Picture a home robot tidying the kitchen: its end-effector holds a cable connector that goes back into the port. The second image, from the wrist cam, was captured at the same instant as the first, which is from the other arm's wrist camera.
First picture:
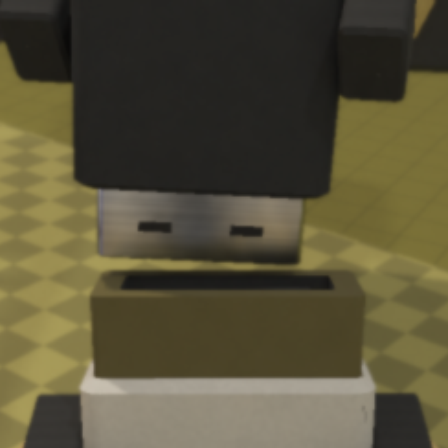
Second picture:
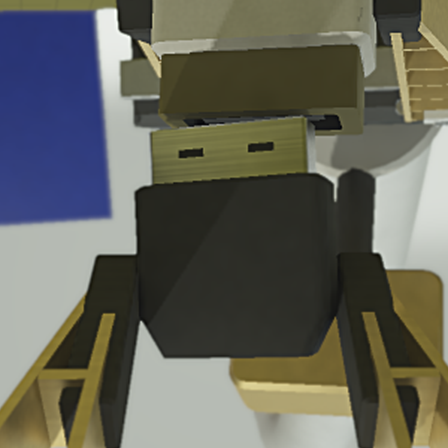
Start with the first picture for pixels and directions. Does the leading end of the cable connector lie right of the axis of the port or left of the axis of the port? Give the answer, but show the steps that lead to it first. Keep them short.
Leading end at (198, 252), port at (227, 282)
Gap along the axis ≈ 2.2 mm
Pushed straight in, it lands at (199, 271)
Its miss has a component of 28.4 px left
Scale that way ≈ 9.02 px/mm
Offset = 28.4 / 9.02 = 3.1 mm
So: Left
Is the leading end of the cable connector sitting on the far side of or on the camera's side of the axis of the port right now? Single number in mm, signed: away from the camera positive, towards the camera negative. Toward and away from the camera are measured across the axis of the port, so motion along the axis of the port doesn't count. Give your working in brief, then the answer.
The first picture: leading end at (198, 252), port at (227, 282)
The second picture: leading end at (231, 128), port at (262, 124)
Let g be the gap along the axis, d the offset away from the first picture's camera, and s the offset to the right in the first picture
s ≈ -3.1 mm
In the first picture it looks 3.4 mm out along the axis: 0.98 g + 0.21 d = 3.4
In the second picture it looks 0.6 mm out along the axis: 0.96 g - 0.28 d - 0.06 s = 0.6
Solving: g = 2.2 mm, d = 6.0 mm
So: 6.0
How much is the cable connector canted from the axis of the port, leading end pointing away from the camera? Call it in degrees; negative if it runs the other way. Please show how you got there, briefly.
If it were straight, the cable connector would be seen about 80° from end-on
It's seen about 73° from end-on
Its rear end leans 80 - 73 = 7° towards the camera, so its leading end points away from the camera
So: 7
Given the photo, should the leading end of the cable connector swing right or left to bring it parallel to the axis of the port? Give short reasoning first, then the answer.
Leading end at (198, 252)
20 mm back along its center line: (207, 64)
If it were straight, that would be at (196, 62)
The difference has a component of 10.9 px right
At about 9.55 px/mm, that's 10.9 / 9.55 = 1.1 mm
Its rear end leans asin(1.1 / 20) = 3° that way, so its leading end points left
So: Right
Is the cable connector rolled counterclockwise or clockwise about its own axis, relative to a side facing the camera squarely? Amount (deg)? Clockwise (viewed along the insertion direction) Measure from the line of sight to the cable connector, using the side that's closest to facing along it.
Counterclockwise, 2 degrees
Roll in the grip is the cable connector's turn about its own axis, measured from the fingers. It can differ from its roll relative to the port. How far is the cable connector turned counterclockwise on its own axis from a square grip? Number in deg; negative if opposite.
15
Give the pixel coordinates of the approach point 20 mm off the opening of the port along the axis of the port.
(227, 86)
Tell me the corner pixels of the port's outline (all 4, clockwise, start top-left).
(126, 275), (329, 275), (336, 290), (119, 290)
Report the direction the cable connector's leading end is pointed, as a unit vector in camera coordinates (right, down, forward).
[-0.06, 0.89, 0.46]
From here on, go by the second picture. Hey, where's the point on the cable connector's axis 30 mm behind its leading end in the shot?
(240, 341)
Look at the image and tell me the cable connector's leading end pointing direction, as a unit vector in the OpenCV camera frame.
[-0.04, -1.00, -0.01]
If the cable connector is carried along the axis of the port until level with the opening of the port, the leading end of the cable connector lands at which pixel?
(232, 112)
